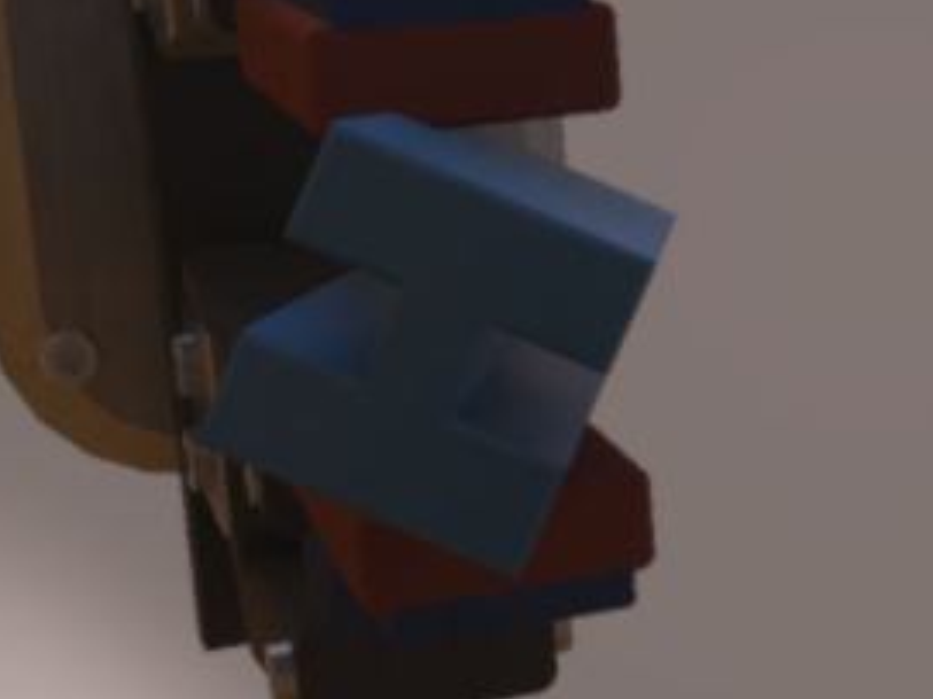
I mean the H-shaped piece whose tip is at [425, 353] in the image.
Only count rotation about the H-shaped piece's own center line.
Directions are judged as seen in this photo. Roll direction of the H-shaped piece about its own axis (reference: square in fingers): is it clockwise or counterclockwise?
clockwise

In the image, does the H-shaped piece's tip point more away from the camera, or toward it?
toward

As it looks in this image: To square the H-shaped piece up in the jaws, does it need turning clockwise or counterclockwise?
counterclockwise
